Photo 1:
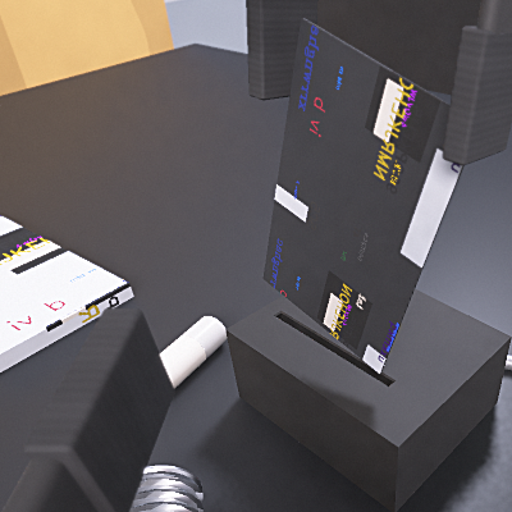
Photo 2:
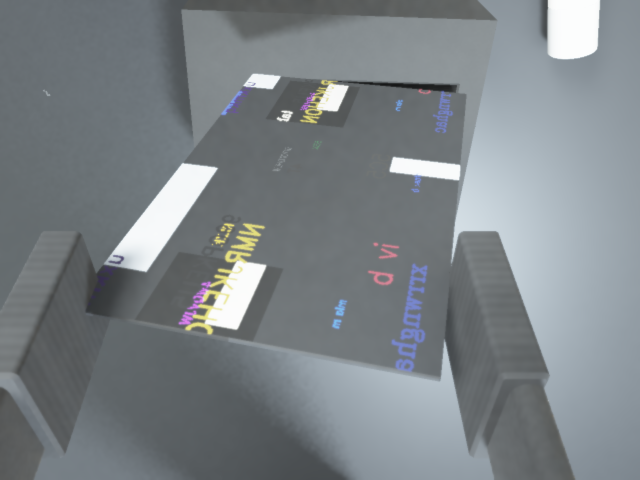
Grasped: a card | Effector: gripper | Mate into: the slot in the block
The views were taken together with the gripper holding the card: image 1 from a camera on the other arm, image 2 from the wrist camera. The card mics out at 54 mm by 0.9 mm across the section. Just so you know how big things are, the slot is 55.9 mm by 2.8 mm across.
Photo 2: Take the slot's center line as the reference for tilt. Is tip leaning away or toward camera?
toward
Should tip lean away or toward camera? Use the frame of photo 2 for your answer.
away
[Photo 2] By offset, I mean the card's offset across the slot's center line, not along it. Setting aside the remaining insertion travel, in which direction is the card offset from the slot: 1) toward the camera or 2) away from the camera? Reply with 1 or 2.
1
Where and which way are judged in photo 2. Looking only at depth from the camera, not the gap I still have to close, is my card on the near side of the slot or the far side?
It's on the near side.
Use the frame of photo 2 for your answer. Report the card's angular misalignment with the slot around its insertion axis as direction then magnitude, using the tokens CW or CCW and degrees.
CCW 1.9
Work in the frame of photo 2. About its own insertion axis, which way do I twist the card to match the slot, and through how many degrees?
Clockwise, through 1.9 degrees.
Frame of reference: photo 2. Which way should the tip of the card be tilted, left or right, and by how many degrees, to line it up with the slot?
Left, 14.4 degrees
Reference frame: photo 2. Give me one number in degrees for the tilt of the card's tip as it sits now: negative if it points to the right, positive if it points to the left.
-14.4°
